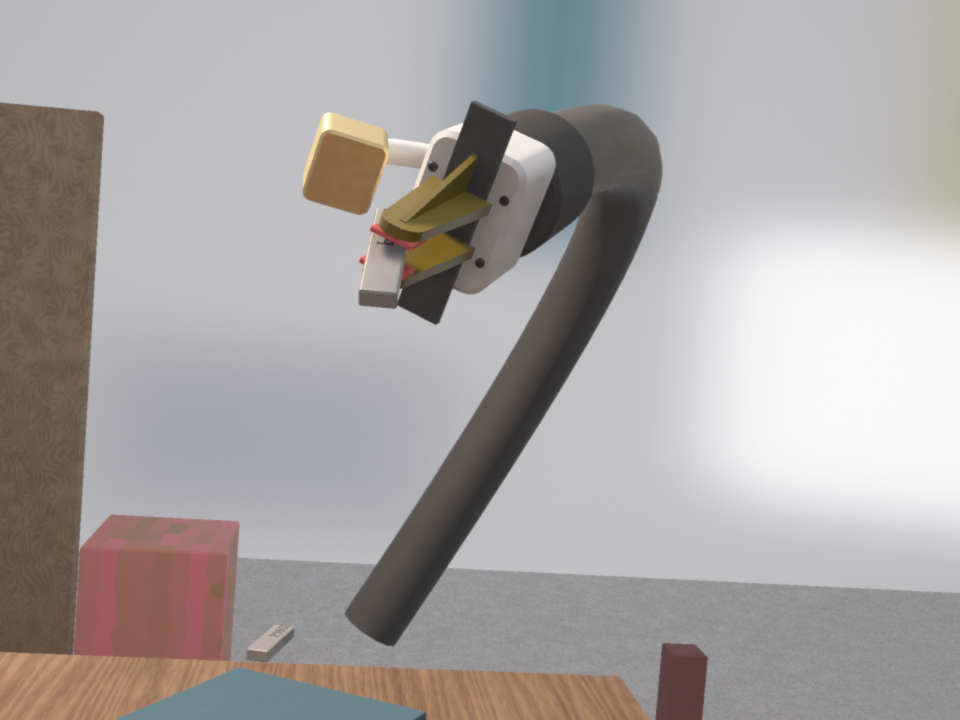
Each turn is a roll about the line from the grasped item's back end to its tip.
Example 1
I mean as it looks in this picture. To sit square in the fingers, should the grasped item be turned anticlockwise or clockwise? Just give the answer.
Clockwise
